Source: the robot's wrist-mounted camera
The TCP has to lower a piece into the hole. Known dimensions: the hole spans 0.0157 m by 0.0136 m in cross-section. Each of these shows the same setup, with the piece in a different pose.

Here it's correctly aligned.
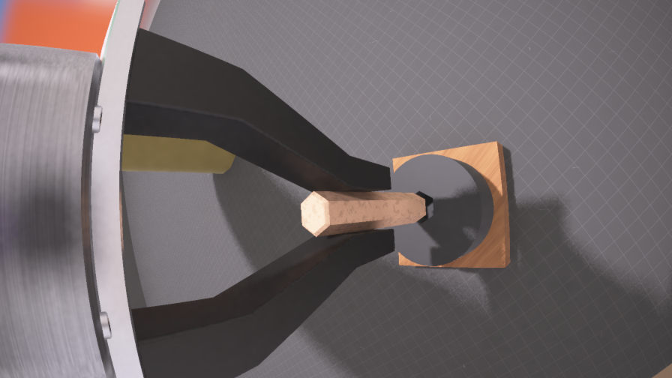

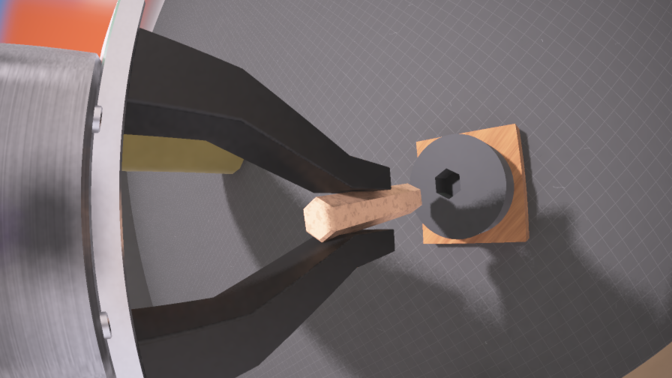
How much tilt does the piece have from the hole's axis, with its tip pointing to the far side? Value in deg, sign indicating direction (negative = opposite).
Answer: 4

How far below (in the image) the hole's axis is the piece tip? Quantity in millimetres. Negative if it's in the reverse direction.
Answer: 7

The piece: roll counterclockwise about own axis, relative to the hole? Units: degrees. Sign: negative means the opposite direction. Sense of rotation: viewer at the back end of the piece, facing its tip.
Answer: 0

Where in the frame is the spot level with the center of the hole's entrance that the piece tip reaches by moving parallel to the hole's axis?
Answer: [429, 197]

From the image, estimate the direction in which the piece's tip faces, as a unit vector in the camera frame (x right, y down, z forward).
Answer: [0.62, -0.09, 0.78]

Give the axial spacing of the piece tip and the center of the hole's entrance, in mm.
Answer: 21 mm

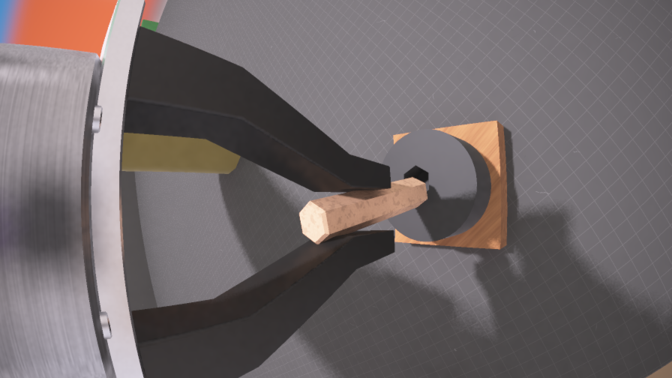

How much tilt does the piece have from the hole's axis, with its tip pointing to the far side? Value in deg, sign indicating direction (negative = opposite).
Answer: 1

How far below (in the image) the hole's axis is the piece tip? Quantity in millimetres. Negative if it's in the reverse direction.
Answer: 5

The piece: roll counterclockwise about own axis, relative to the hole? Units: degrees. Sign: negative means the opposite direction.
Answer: 4

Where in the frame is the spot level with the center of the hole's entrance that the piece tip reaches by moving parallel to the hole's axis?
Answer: [420, 192]

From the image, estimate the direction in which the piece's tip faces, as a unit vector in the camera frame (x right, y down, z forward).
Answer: [0.69, -0.15, 0.71]

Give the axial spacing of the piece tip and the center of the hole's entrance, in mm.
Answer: 4 mm

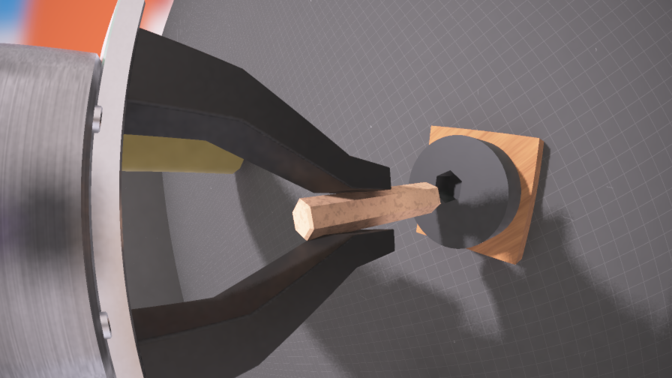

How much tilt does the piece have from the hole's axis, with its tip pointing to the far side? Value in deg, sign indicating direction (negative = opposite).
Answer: -8

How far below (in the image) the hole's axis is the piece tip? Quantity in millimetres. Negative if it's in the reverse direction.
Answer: 4

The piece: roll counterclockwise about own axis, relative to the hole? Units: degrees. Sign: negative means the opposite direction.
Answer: 21

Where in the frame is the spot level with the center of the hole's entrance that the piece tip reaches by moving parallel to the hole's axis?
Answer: [442, 195]

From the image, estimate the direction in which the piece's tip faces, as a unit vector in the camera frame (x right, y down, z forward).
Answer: [0.83, -0.10, 0.55]

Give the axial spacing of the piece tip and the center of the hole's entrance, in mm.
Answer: 12 mm
